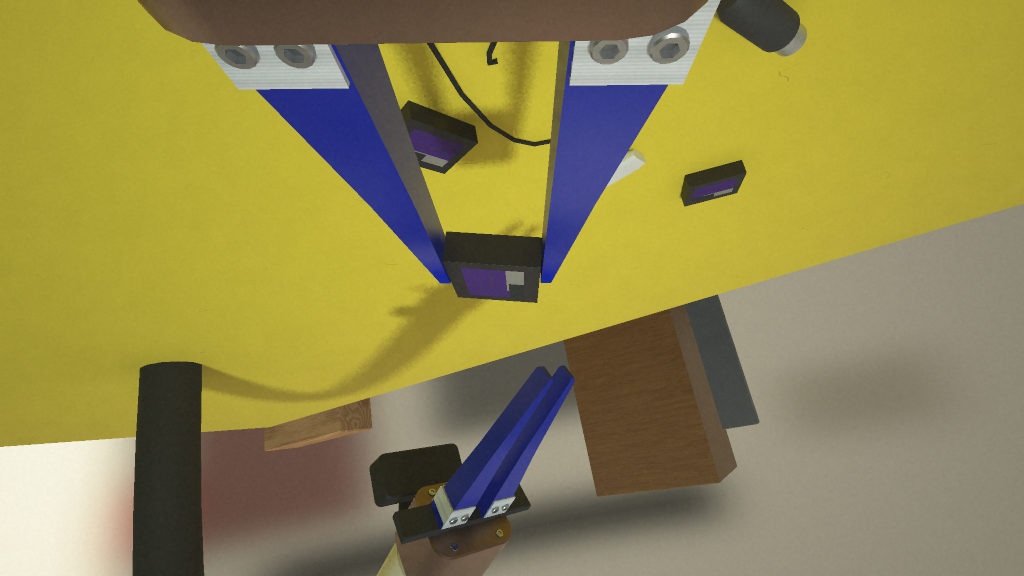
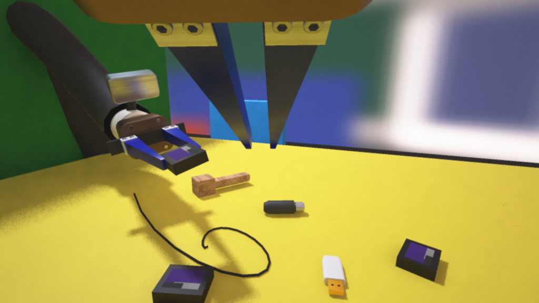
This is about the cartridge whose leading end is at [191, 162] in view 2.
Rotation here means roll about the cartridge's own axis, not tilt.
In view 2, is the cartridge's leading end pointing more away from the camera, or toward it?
Toward
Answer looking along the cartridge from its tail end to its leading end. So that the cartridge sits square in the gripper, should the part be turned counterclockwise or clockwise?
Counterclockwise
